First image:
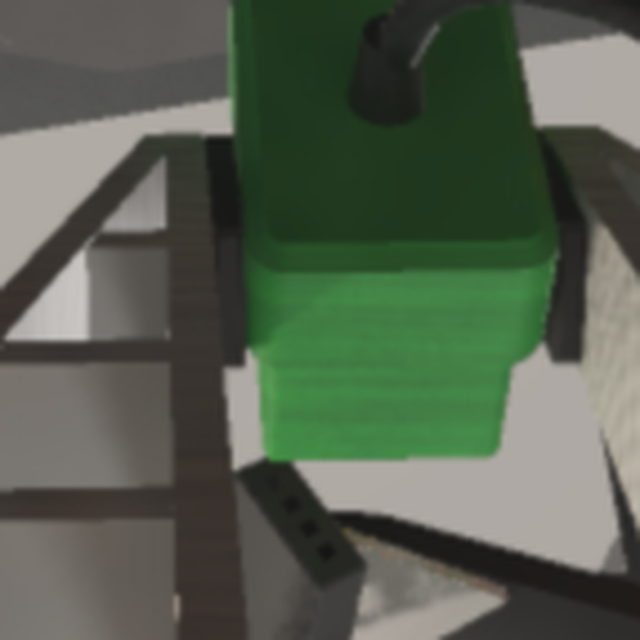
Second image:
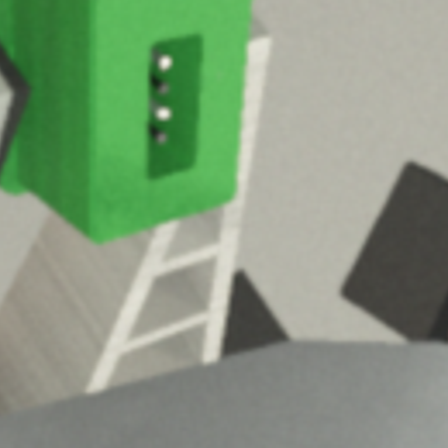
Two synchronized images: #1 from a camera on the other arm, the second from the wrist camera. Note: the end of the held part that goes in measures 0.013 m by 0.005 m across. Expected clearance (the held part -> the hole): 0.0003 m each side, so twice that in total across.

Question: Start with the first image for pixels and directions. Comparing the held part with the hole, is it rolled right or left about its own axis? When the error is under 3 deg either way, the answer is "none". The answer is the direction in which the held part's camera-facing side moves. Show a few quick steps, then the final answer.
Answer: Across its tip, its midline runs from [274, 528] to [325, 503]
Matched to the hole, that would run from [270, 515] to [330, 516]
So it's rolled about 30° right
Answer: Right
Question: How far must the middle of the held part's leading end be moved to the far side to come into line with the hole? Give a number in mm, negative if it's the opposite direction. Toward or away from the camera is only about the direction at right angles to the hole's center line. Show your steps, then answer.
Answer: The first image: tip at [300, 516], hole at [367, 323]
The second image: tip at [385, 231], hole at [174, 108]
Let g be the gap along the axis, d the offset away from the first image's camera, and s the offset to the right in the first image
s ≈ -4.1 mm
In the first image it looks 16.1 mm out along the axis: 0.62 g - 0.78 d - 0.02 s = 16.1
In the second image it looks -1.7 mm across the axis (down is positive): -0.67 d + 0.74 s = -1.7
Solving: g = 23.3 mm, d = -2.0 mm
Answer: 2.0
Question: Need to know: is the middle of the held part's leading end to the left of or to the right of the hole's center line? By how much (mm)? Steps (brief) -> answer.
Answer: Tip at [300, 516], hole at [367, 323]
Gap along the axis ≈ 23.2 mm
Pushed straight in, it lands at [310, 339]
Its miss has a component of 55.3 px left
Scale that way ≈ 13.52 px/mm
Offset = 55.3 / 13.52 = 4.1 mm
Answer: 4.1 mm left
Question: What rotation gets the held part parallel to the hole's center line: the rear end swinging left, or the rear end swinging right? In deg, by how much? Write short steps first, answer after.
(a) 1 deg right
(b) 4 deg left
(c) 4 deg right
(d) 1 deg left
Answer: Tip at [300, 516]
10 mm back along its center line: [288, 582]
If it were straight, that would be at [296, 582]
The difference has a component of 7.8 px left
At about 11.82 px/mm, that's 7.8 / 11.82 = 0.7 mm
Its rear end leans asin(0.7 / 10) = 4° that way, so its tip points right
Answer: c
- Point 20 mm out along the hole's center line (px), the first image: [353, 478]
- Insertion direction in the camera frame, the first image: [-0.02, -0.74, -0.68]
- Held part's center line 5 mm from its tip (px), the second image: [428, 258]
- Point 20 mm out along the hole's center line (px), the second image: [323, 212]
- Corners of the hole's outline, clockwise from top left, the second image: [149, 42], [204, 31], [196, 167], [145, 182]
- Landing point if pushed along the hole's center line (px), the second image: [212, 112]
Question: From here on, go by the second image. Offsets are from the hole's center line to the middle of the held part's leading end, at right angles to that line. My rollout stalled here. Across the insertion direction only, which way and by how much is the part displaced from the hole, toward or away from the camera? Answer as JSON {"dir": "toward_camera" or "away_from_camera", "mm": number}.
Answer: {"dir": "away_from_camera", "mm": 4.2}
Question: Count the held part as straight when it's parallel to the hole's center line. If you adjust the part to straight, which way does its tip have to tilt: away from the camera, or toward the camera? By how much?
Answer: Away from the camera, 3 degrees
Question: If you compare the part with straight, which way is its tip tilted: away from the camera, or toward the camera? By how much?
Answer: Toward the camera, 3 degrees
